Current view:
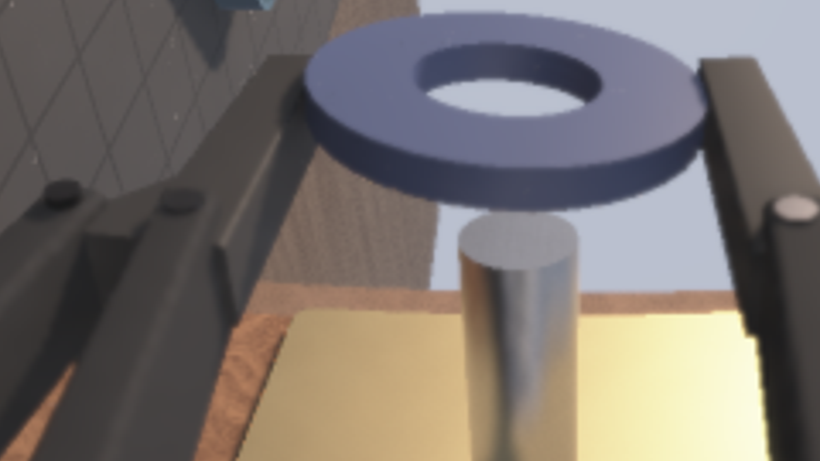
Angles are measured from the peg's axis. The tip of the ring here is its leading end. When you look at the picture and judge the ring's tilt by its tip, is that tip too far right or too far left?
The tip is too far left.
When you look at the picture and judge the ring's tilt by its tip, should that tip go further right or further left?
The tip should go further right.
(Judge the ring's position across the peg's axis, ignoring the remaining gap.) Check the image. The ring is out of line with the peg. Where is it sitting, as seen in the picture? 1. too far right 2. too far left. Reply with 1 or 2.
2
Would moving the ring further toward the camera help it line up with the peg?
No
